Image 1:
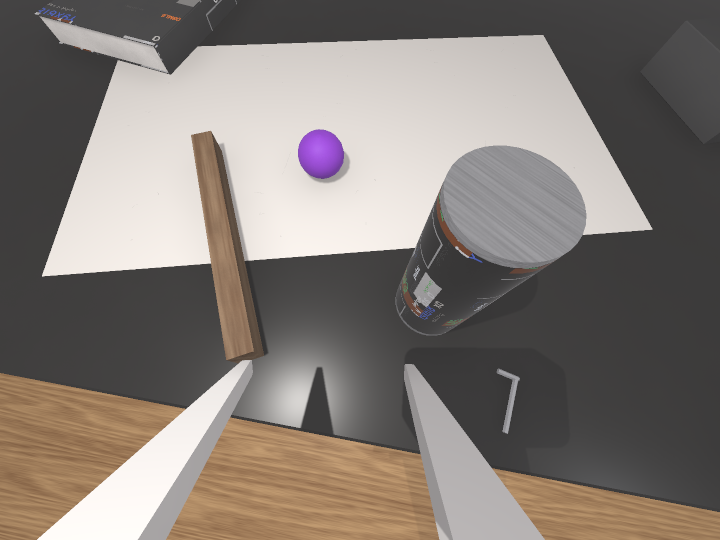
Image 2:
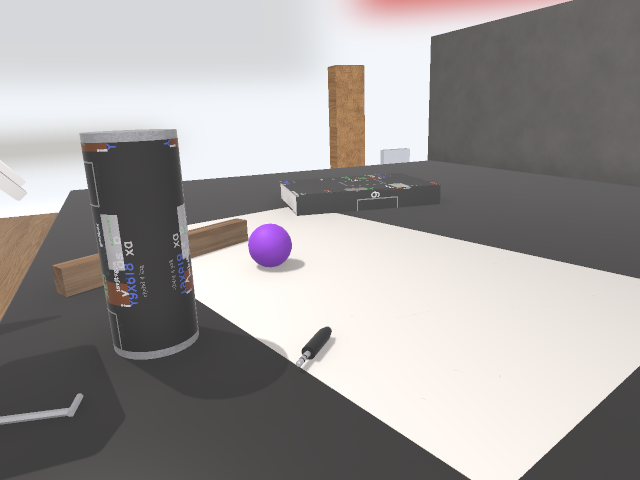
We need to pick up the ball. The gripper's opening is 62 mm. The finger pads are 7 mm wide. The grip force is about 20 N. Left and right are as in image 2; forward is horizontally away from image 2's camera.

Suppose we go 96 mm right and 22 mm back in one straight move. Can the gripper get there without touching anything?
No
